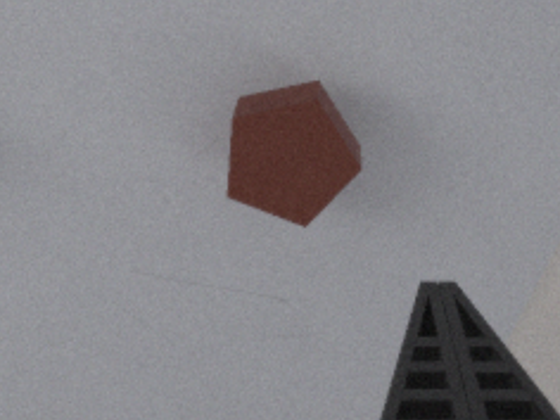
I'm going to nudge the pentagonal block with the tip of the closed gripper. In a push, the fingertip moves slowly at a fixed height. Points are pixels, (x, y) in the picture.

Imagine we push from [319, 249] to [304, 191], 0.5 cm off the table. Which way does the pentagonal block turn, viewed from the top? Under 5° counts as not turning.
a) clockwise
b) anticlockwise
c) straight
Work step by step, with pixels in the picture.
In the picture, it goes mostly up.
The center of mass is at [290, 151]. Projected to the push's height, it's at [291, 144].
The push's line passes through the center of mass.
Pushing up, through the center of mass, slides it with almost no turn.
Answer: c
